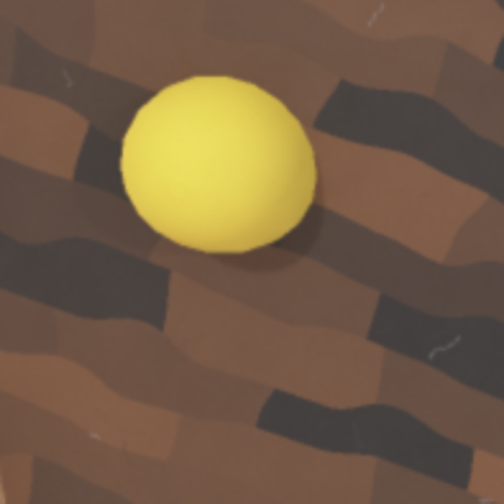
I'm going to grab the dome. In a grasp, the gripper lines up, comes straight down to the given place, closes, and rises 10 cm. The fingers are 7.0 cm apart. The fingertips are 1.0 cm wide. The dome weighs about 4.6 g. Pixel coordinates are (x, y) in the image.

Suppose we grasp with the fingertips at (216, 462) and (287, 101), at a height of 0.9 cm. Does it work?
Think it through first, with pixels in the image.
Way in: clear.
The fingers overlap it by 0.5 cm from their tips.
They meet a corner or a slope.
That's too steep for friction to hold.
Answer: No
